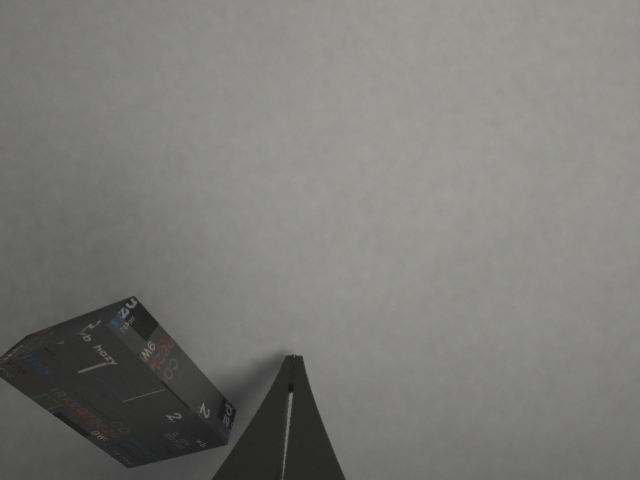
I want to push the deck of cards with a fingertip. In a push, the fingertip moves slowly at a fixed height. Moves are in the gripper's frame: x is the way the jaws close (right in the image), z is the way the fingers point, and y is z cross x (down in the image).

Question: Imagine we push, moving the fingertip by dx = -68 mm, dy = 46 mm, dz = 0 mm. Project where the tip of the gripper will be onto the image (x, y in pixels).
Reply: (169, 416)

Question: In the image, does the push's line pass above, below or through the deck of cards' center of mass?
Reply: Below it

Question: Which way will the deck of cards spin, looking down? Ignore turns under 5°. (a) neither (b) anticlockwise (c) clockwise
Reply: c
